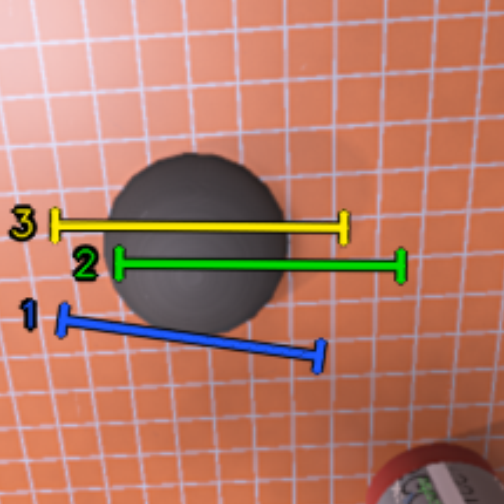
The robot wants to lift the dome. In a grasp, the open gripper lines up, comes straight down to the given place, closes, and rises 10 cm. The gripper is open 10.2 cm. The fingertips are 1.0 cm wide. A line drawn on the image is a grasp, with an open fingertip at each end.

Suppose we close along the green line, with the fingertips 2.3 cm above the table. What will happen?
A finger hits the dome on the way in.
